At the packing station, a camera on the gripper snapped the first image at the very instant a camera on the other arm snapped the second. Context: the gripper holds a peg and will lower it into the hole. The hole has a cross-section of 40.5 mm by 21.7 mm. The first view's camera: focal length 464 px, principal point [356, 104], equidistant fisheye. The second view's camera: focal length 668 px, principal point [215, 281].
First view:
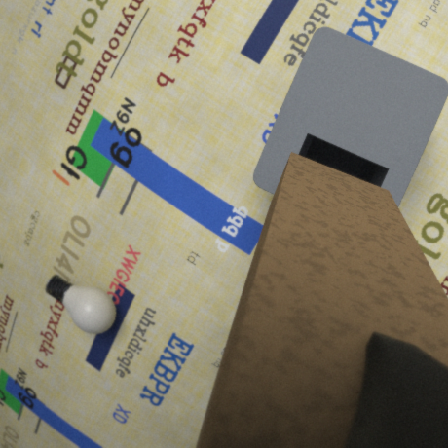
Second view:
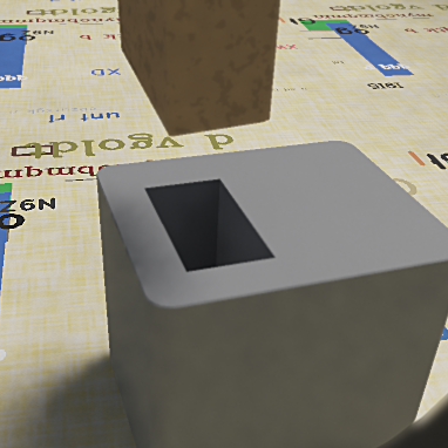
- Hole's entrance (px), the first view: [338, 172]
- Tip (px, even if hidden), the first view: [329, 195]
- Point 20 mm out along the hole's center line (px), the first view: [337, 179]
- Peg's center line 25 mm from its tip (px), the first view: [331, 217]
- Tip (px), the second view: [189, 86]
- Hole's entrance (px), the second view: [205, 220]
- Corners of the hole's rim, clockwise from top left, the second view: [144, 188], [220, 178], [275, 257], [186, 272]
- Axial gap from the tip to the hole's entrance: 3.48 cm
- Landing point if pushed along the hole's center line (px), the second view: [187, 222]
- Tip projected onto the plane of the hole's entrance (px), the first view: [334, 181]

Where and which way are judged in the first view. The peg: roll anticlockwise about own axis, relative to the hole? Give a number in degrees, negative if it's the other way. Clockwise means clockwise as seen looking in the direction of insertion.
1

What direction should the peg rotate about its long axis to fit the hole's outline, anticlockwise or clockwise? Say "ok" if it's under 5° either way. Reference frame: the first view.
ok

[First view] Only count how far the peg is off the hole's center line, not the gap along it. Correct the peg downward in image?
No

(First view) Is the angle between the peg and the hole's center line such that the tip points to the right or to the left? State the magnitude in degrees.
5° left

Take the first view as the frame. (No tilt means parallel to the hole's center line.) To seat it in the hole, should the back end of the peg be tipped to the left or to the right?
left

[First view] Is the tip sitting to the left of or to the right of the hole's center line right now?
Left

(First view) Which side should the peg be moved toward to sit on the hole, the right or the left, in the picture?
right

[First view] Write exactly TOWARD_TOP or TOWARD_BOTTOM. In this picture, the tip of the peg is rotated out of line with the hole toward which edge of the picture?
TOWARD_TOP

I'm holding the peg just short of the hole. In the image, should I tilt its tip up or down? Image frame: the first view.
Down
